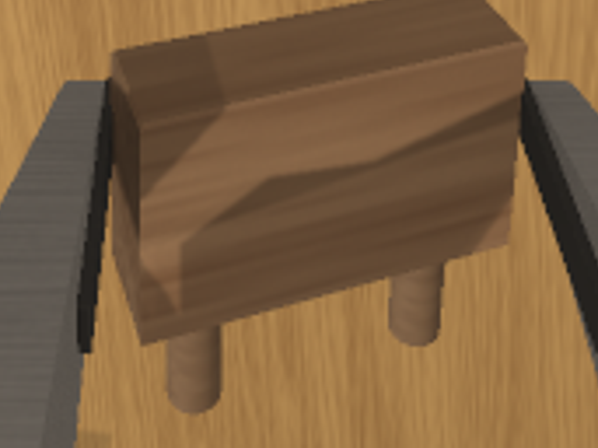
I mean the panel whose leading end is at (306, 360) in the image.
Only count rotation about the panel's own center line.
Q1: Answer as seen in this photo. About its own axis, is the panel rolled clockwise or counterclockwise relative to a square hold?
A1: counterclockwise
